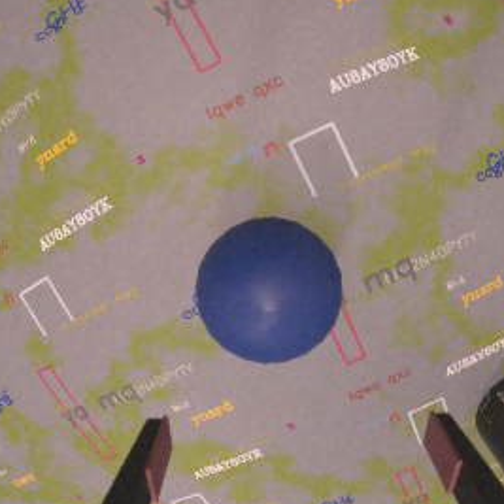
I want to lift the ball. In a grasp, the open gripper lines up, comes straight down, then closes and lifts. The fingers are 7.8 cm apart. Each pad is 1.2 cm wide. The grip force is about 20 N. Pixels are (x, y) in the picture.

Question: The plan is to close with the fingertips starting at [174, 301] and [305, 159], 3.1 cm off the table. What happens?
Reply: A finger catches its edge, and pushes it aside.
